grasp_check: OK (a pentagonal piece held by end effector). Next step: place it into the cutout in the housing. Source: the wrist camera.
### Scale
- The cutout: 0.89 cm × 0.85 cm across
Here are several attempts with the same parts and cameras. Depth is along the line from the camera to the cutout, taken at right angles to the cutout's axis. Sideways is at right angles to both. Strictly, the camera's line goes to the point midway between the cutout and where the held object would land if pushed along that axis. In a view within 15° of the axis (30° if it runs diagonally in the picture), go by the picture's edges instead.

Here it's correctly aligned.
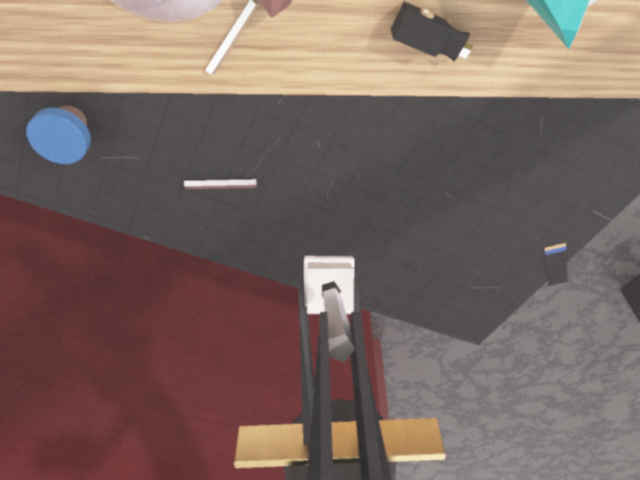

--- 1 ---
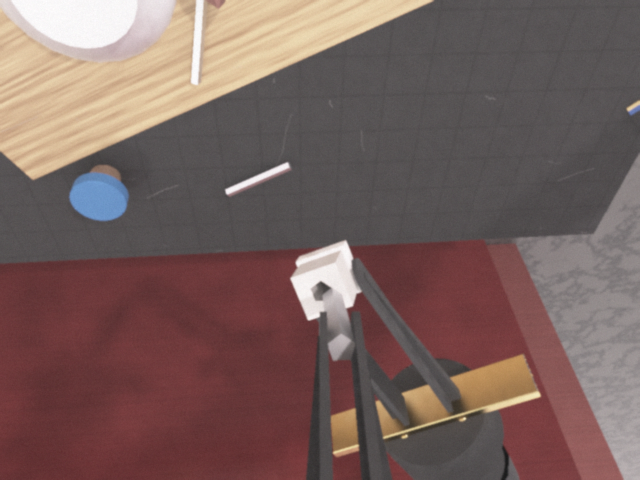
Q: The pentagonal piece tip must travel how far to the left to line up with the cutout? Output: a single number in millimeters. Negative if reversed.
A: +4.7
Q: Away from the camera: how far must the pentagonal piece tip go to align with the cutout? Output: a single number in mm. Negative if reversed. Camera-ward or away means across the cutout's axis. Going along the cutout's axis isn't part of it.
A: 0.0
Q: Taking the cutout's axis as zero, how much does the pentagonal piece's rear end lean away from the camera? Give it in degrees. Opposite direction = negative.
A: -11
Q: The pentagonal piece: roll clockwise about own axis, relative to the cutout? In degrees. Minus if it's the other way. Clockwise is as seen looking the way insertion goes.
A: +1
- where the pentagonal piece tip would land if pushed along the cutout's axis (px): (332, 296)
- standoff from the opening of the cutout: 1.0 mm

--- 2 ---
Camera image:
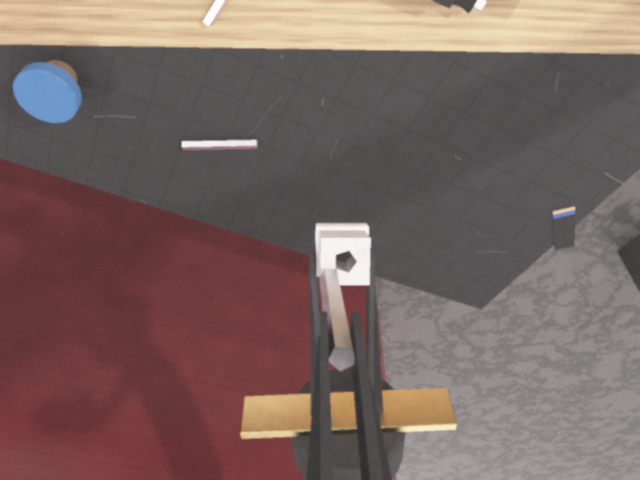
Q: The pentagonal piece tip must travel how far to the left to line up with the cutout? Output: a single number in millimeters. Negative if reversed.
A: -6.0
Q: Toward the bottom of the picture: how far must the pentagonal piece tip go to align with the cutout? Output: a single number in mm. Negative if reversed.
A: -5.7
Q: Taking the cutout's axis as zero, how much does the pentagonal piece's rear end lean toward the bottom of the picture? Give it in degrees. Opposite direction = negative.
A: +6
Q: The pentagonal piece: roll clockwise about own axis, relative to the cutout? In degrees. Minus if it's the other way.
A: +24
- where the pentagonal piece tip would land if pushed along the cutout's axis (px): (329, 276)
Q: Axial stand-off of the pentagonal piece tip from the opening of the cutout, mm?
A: Unclear when looking along the axis: roughly 0 to 7 mm. A side view would settle it.

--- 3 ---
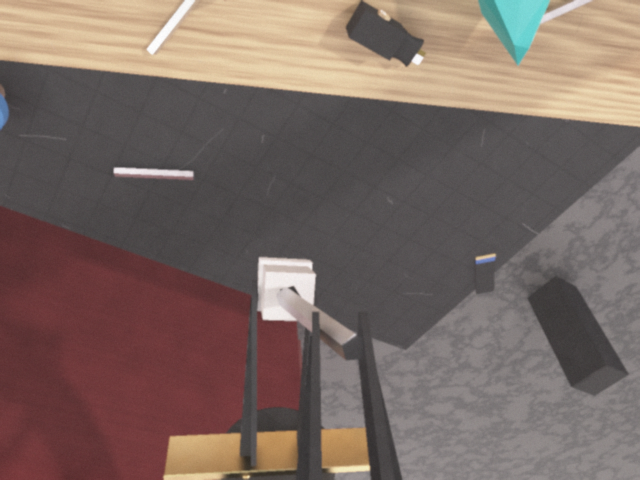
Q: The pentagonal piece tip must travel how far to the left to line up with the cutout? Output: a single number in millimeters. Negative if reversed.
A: -1.5
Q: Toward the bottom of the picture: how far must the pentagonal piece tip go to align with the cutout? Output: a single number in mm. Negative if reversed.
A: +0.2
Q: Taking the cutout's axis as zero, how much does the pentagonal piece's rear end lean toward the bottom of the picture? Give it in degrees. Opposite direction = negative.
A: +1
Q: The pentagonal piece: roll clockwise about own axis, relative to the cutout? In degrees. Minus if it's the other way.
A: -21
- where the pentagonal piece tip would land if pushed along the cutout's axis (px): (285, 296)
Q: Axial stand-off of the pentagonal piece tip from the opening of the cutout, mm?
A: Unclear when looking along the axis: roughly 0 to 7 mm. A side view would settle it.

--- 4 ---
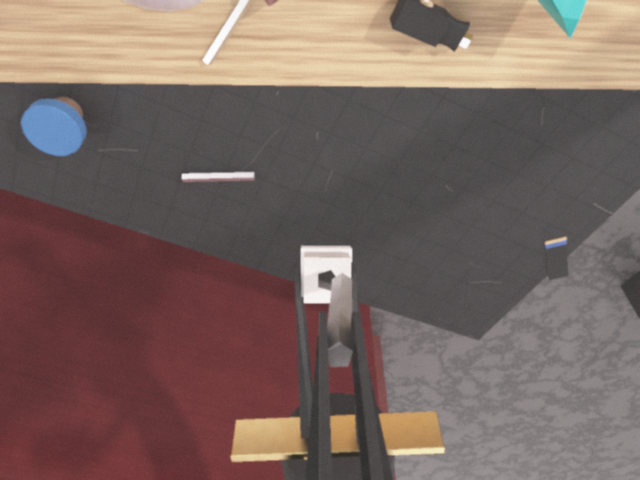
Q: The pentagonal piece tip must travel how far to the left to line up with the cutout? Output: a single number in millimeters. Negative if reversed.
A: +5.4
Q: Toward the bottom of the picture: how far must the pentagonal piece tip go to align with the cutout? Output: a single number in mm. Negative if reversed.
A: +1.0
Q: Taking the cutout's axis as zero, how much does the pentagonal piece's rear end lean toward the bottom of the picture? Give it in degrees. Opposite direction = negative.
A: +7
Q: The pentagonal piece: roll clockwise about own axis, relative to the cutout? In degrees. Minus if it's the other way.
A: -20
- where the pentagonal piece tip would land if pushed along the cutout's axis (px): (340, 277)
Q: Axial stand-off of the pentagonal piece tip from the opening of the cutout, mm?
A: Unclear when looking along the axis: roughly 0 to 16 mm. A side view would settle it.

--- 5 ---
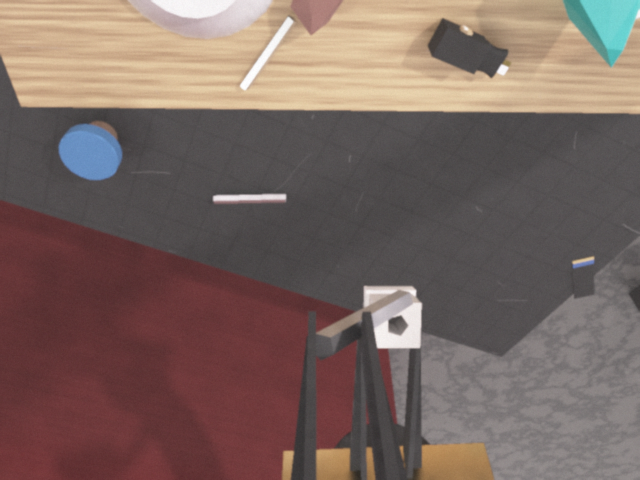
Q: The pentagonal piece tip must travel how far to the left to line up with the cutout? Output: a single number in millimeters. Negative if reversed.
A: 0.0
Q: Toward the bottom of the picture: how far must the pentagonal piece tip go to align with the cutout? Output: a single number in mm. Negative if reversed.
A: +13.7
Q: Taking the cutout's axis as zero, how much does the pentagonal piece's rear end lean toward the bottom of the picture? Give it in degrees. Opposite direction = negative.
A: +1
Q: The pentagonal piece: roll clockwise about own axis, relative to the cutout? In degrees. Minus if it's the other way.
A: +23
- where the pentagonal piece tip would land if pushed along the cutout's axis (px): (398, 292)
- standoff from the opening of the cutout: 13.4 mm

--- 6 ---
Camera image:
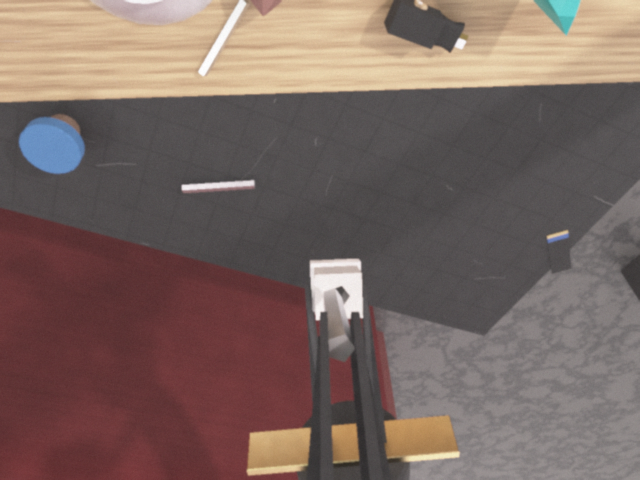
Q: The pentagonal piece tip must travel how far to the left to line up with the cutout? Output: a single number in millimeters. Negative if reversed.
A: -3.2
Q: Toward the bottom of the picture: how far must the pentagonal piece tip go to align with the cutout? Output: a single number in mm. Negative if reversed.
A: +1.4
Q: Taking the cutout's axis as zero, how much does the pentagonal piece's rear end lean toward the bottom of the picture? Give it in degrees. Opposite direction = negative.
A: -1
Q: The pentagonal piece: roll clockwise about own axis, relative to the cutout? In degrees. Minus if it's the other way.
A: +3
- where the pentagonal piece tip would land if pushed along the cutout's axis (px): (330, 293)
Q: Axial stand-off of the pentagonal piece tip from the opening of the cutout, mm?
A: Unclear when looking along the axis: roughly 0 to 15 mm. A side view would settle it.

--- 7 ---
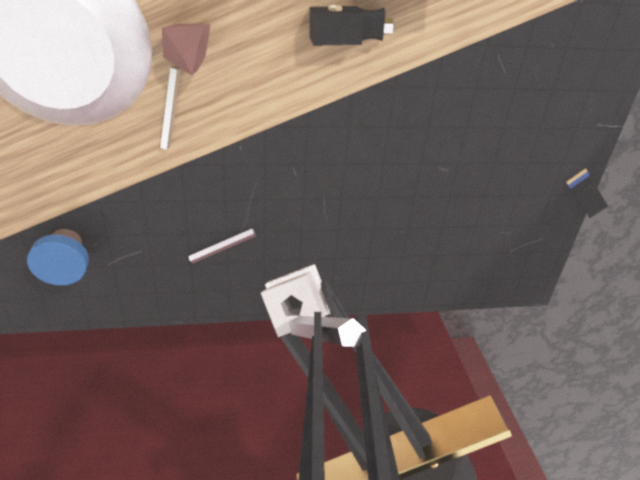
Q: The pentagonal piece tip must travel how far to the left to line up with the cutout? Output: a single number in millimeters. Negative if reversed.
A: +2.9
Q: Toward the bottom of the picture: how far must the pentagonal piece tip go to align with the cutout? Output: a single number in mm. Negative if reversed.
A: -6.9
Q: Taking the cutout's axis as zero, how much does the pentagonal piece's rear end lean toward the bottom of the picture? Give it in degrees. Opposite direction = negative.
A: -10
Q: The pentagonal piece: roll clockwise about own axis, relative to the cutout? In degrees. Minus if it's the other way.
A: +9
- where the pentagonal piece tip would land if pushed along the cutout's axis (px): (299, 324)
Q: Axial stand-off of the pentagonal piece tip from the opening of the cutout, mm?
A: Unclear when looking along the axis: roughly 0 to 10 mm. A side view would settle it.
